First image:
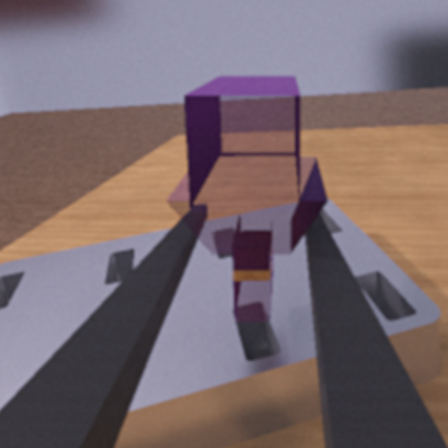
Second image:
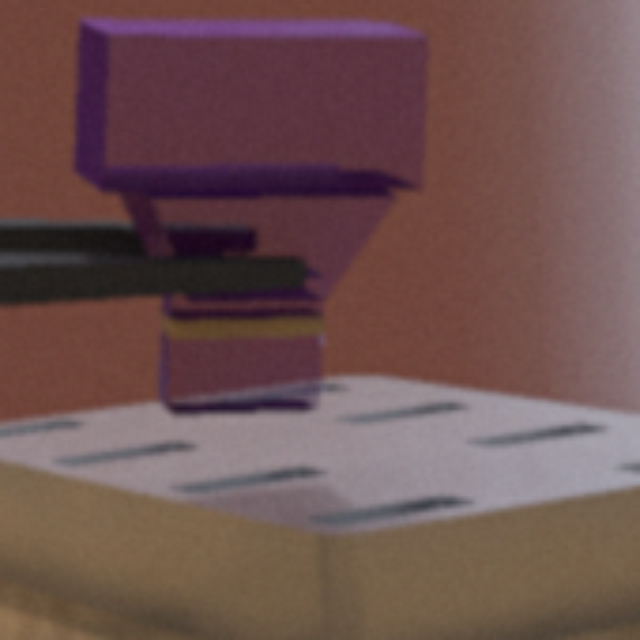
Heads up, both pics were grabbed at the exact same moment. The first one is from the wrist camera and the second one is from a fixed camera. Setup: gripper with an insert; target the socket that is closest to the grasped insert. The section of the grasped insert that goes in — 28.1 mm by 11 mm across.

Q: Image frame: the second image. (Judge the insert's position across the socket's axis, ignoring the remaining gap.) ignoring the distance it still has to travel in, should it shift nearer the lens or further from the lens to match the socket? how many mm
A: further from the lens, 2.2 mm

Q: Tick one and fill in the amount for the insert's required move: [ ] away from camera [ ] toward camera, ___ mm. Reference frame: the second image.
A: Away from camera, 2.2 mm

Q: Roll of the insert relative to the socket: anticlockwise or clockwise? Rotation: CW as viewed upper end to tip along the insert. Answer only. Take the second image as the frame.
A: Clockwise

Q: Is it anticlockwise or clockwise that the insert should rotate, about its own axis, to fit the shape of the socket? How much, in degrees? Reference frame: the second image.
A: Anticlockwise, 15.5°

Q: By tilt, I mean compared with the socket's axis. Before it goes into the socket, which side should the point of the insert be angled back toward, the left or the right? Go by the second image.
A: It should be angled back toward the right.

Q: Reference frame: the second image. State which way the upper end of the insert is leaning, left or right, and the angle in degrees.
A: Right, 4.7 degrees

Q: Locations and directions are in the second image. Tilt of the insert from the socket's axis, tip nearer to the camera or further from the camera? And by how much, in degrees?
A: Further, 4.6°

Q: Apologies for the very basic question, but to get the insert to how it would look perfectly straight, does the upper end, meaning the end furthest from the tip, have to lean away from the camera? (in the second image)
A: Yes
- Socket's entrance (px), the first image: (254, 328)
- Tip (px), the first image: (255, 296)
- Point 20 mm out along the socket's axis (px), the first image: (247, 276)
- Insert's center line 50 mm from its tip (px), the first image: (252, 146)
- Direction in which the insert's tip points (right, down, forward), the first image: [0.00, 0.97, 0.23]
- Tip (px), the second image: (238, 407)
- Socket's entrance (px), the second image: (249, 480)
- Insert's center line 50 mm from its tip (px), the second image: (249, 130)
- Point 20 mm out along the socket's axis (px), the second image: (244, 368)
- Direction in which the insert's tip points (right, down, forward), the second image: [-0.04, 1.00, 0.02]
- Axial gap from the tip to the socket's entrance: 13.5 mm
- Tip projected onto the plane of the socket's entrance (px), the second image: (242, 482)
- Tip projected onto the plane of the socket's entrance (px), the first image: (259, 331)
